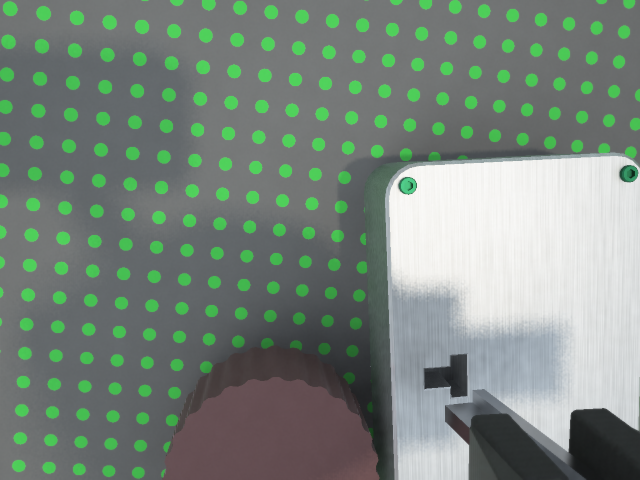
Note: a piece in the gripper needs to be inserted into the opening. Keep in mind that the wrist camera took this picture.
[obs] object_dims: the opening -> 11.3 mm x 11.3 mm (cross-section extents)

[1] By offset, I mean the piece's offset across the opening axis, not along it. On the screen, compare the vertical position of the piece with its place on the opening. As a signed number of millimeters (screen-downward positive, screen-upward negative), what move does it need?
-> -3.3 mm

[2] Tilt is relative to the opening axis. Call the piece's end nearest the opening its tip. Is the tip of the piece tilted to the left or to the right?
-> The tip is tilted to the left.

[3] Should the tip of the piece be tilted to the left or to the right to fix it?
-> The tip should be tilted to the right.

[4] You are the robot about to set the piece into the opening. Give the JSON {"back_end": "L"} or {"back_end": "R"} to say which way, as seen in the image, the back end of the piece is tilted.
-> {"back_end": "R"}
